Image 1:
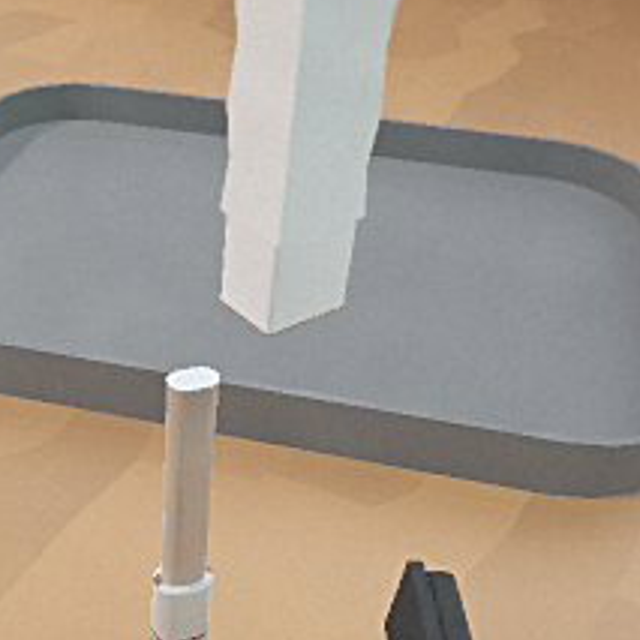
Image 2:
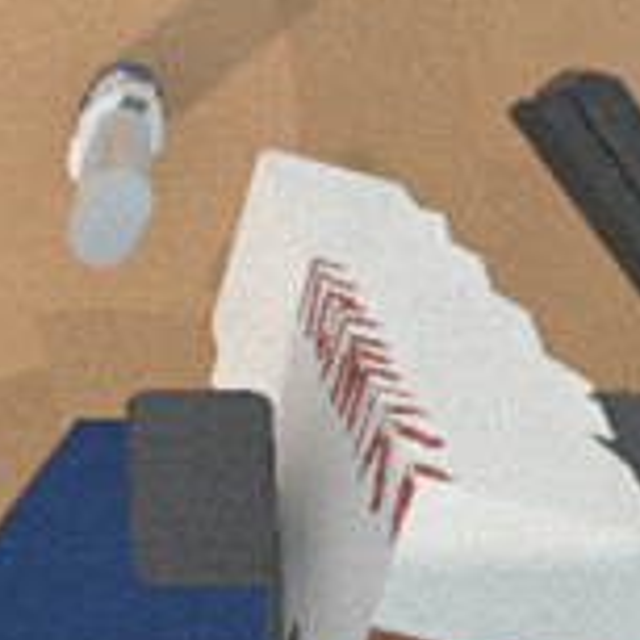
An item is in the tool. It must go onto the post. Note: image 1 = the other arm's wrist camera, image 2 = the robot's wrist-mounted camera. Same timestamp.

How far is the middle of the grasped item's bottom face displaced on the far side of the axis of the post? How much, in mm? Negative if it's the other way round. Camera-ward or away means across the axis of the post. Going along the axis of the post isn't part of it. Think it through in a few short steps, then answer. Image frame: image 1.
Leading end at [281, 304], post at [193, 378]
Gap along the axis ≈ 17.2 mm
Pushed straight on, it lands at [269, 415]
Its miss has a component of 30.8 px to the near side
Scale that way ≈ 4.26 px/mm
Offset = 30.8 / 4.26 = 7.2 mm
So: -7.2
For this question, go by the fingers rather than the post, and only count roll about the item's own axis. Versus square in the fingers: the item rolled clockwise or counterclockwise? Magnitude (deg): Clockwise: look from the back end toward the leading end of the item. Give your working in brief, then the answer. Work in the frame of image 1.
Across its leading end, its midline runs from [242, 319] to [319, 290]
Square in the fingers, that would run from [251, 325] to [310, 285]
So it's rolled about 14° clockwise
So: Clockwise, 14°
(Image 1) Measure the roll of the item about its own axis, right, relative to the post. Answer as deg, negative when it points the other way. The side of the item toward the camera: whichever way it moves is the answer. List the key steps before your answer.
Across its leading end, its midline runs from [242, 319] to [319, 290]
Matched to the post, that would run from [236, 313] to [326, 296]
So it's rolled about 14° right
So: 14
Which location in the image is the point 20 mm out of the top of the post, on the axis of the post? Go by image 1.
[199, 251]
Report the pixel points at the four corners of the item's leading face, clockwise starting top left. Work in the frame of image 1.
[218, 301], [294, 273], [345, 308], [267, 338]
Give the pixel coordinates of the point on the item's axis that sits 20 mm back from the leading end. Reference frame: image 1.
[299, 151]
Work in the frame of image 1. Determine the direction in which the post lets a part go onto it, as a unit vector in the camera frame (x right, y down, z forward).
[-0.02, 0.76, 0.65]
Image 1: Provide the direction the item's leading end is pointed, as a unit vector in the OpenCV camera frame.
[-0.02, 0.74, 0.67]
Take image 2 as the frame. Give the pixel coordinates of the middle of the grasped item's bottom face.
[305, 257]
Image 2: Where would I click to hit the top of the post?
[110, 218]
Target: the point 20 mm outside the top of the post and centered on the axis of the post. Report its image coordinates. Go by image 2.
[106, 269]
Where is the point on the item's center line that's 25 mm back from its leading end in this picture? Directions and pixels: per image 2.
[348, 349]
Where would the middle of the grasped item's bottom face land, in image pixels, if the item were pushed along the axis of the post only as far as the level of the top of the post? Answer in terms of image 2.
[287, 214]
